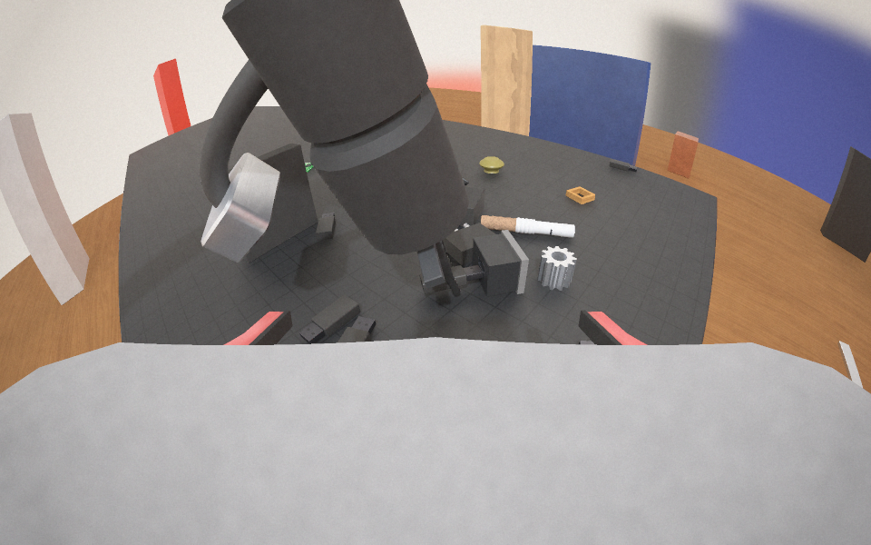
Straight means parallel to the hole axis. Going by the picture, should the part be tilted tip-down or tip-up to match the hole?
tip-down

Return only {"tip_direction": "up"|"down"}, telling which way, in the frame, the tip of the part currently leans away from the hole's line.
{"tip_direction": "up"}

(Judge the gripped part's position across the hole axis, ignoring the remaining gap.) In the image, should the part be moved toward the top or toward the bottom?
Top

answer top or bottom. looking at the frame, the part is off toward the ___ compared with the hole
bottom
